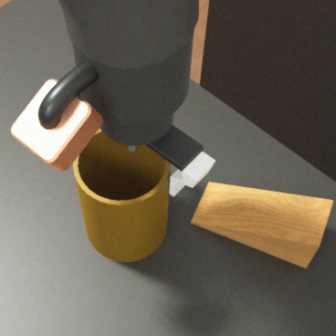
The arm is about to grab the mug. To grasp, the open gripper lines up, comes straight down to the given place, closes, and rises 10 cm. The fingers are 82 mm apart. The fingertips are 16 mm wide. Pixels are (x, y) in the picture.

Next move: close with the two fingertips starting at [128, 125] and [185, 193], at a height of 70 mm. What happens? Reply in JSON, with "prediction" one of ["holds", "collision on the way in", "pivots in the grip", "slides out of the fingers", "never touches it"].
{"prediction": "holds"}
